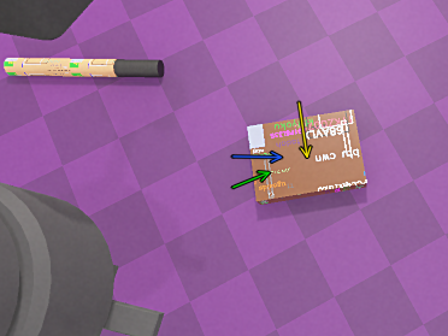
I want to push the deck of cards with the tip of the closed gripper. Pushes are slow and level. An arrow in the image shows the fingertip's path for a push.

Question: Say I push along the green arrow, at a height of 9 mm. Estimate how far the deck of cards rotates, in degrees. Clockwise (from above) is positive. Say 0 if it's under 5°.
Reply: 0

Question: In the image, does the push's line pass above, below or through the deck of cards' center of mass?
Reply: Through it

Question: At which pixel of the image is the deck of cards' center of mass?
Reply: [307, 157]

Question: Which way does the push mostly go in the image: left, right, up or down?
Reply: right

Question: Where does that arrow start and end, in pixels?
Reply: From [232, 187] to [268, 172]
